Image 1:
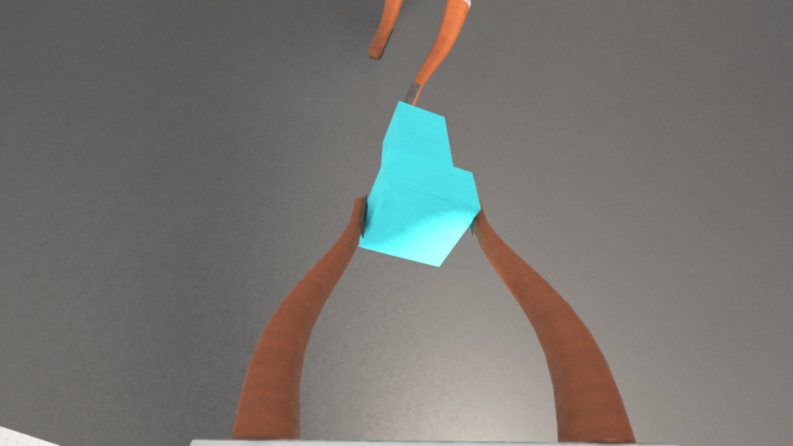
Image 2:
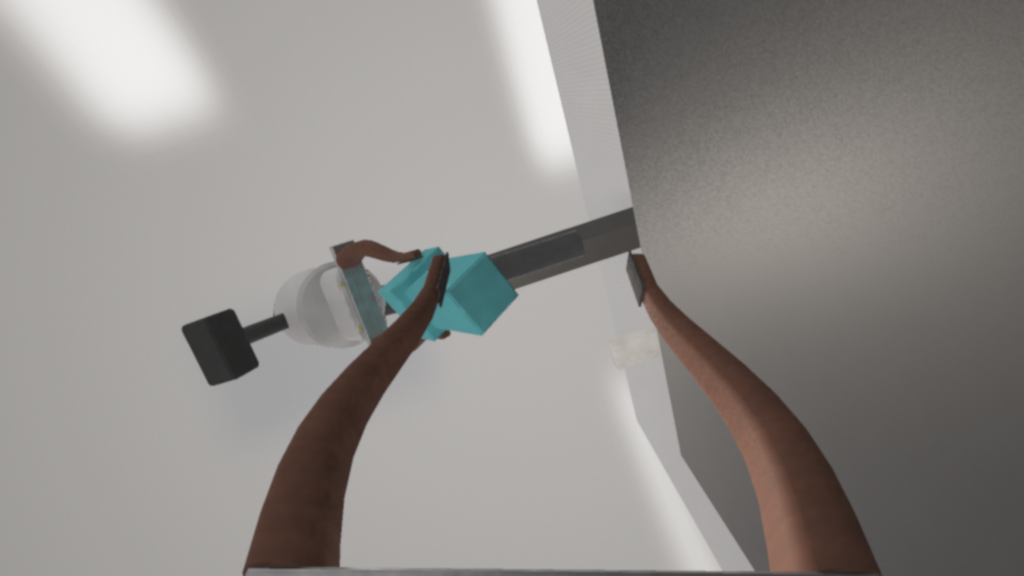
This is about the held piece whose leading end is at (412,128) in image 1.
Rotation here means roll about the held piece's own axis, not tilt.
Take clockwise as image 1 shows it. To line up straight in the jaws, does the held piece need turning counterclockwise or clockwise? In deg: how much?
counterclockwise, 21°
